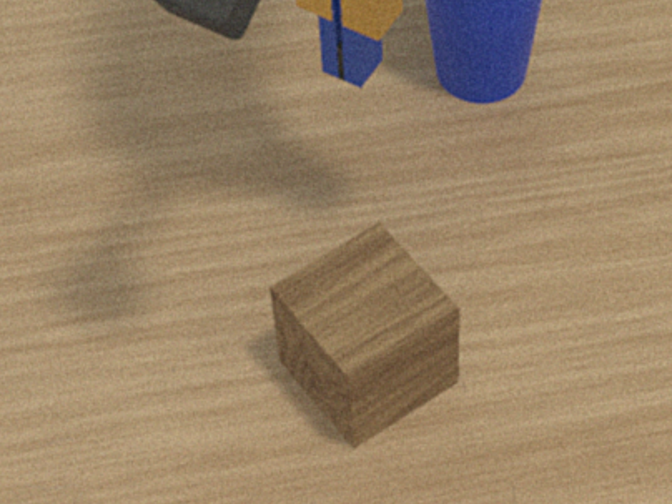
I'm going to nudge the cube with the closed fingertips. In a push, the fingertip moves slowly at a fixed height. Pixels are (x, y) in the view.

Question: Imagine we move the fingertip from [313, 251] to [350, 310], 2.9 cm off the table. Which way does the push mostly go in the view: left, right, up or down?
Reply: down

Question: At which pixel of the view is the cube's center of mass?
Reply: [366, 336]

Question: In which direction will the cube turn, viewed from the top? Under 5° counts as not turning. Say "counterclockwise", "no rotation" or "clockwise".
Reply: no rotation
